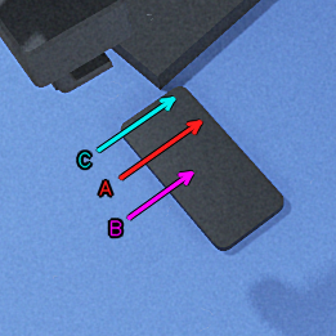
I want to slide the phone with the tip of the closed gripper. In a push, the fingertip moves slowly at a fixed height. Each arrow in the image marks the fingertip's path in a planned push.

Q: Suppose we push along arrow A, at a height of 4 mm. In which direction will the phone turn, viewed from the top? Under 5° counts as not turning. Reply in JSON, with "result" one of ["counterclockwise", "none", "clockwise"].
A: {"result": "clockwise"}
